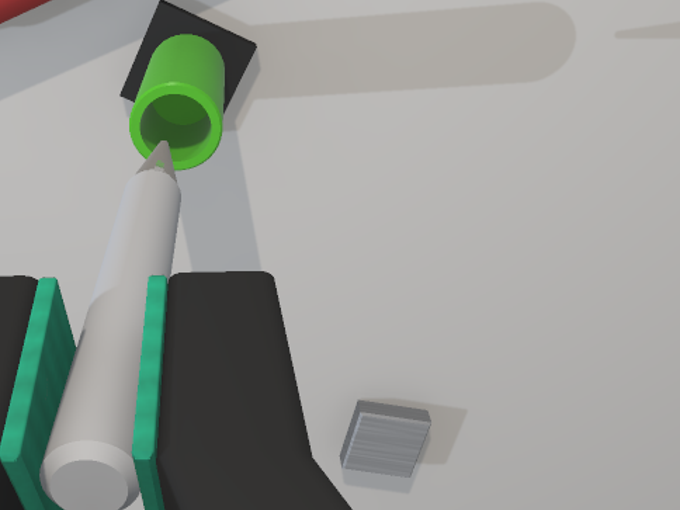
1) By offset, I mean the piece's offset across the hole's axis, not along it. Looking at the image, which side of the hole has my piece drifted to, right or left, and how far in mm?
Left, 1.4 mm
